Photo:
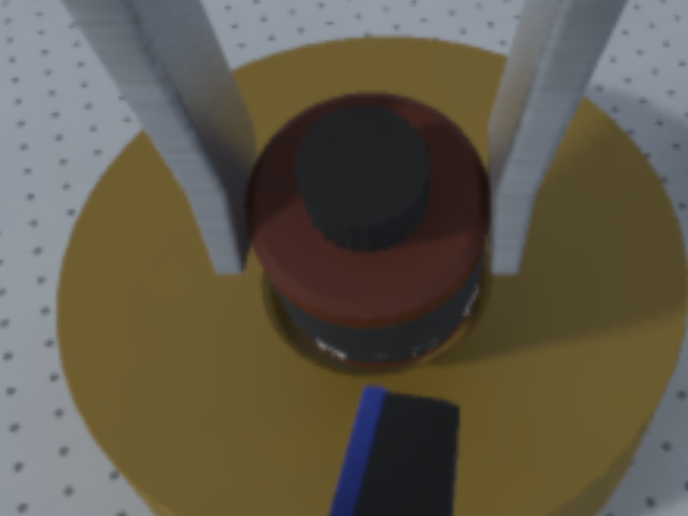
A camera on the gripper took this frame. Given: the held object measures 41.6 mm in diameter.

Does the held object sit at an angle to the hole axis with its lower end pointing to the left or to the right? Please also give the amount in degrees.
Right, 1°
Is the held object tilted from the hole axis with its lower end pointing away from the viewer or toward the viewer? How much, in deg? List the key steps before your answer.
If it were straight, the held object would be seen about 33° from end-on
It's seen about 18° from end-on
Its tail end leans 33 - 18 = 15° toward the viewer, so its lower end points away from the viewer
=> Away, 15°
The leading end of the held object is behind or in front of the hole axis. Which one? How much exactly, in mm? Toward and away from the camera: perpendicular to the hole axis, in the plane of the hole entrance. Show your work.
Lower end at (381, 272), hole at (377, 272)
Gap along the axis ≈ 14.2 mm
Pushed straight in, it lands at (385, 307)
Its miss has a component of 35.0 px toward the viewer
Scale that way ≈ 3.71 px/mm
Offset = 35.0 / 3.71 = 9.4 mm
=> In front, 9.4 mm
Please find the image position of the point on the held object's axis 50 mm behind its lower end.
(363, 174)
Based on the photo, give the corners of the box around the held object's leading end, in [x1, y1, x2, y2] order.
[293, 191, 469, 359]
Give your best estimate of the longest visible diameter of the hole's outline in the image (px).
216 px
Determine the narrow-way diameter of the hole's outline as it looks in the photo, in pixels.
180 px
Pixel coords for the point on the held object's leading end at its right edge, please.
(468, 261)
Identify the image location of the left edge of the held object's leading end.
(293, 283)
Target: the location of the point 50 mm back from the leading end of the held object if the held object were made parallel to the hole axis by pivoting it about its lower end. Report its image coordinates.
(363, 107)
